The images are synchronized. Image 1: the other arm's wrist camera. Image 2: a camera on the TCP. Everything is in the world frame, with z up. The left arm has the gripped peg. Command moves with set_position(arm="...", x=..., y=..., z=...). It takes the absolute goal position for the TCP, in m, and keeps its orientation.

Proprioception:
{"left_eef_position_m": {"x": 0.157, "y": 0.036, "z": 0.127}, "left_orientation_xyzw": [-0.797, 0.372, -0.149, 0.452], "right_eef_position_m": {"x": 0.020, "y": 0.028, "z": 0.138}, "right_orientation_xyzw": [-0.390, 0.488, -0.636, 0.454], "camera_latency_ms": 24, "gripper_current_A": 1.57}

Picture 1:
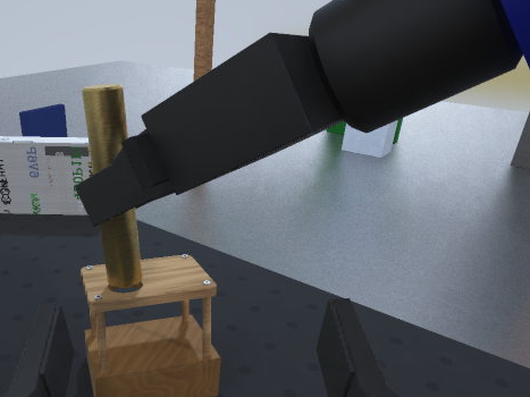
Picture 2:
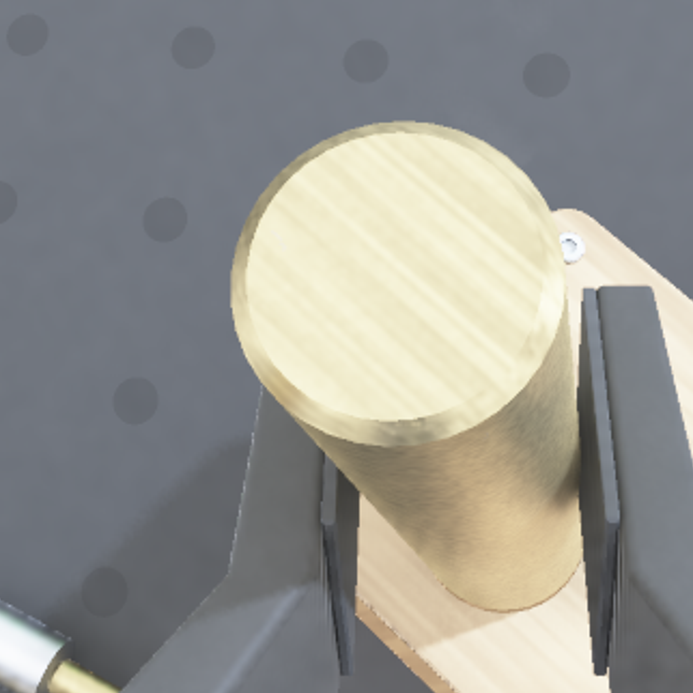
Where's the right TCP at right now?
{"x": 0.020, "y": 0.028, "z": 0.138}
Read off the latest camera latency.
24 ms
